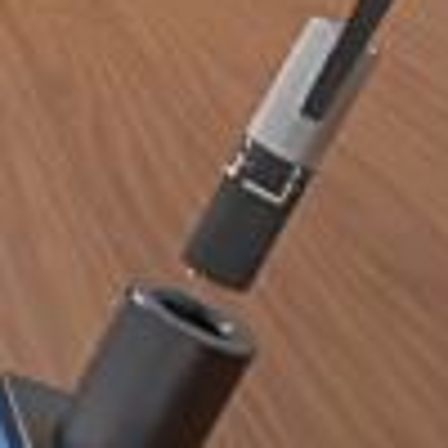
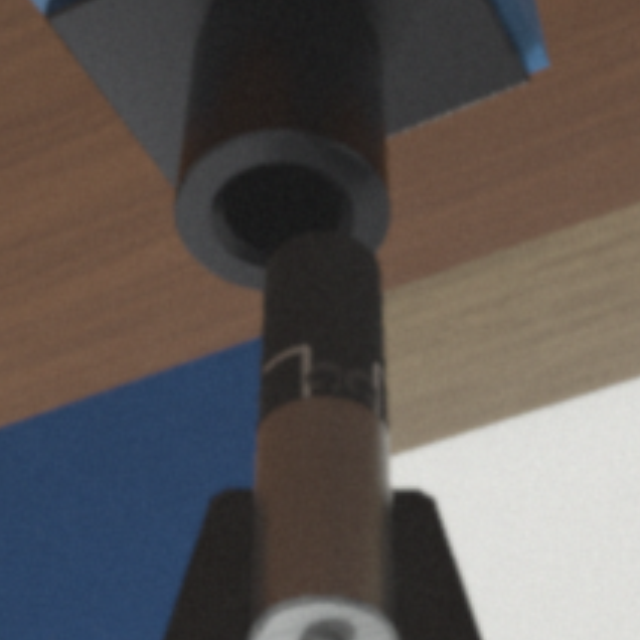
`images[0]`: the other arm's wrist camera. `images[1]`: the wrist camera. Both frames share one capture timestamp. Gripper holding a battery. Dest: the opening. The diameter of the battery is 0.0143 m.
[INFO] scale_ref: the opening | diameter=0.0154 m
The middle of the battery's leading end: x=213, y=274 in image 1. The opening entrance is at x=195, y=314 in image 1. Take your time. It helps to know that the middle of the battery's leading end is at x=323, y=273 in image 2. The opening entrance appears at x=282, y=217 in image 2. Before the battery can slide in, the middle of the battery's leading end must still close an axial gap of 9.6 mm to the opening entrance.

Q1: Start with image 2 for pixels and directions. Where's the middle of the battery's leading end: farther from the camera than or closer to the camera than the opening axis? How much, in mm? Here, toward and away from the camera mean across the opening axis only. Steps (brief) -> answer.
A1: Image 2: tip at x=323, y=273, opening at x=282, y=217
Image 1: tip at x=213, y=274, opening at x=195, y=314
Let g be the gap along the axis, d the offset away from image 2's camera, and s the offset to the right in image 2
s ≈ 5.2 mm
In image 2 it looks 6.6 mm out along the axis: 0.66 g + 0.75 d - 0.02 s = 6.6
In image 1 it looks 7.9 mm out along the axis: 0.97 g + 0.01 d - 0.26 s = 7.9
Solving: g = 9.5 mm, d = 0.6 mm
Answer: 0.6 mm farther

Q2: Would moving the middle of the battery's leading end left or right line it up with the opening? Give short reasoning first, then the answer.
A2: Tip at x=323, y=273, opening at x=282, y=217
Gap along the axis ≈ 9.6 mm
Pushed straight in, it lands at x=323, y=220
Its miss has a component of 40.8 px right
Scale that way ≈ 7.86 px/mm
Offset = 40.8 / 7.86 = 5.2 mm
Answer: left
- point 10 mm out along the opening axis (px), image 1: x=220, y=268
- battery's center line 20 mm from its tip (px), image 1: x=265, y=180
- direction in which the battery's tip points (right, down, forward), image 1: [-0.50, 0.84, 0.21]
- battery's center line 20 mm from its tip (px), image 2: x=323, y=399
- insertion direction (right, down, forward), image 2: [0.00, -0.61, 0.79]
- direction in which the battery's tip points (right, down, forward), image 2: [0.00, -0.61, 0.79]
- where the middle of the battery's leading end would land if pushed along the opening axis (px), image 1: x=189, y=319
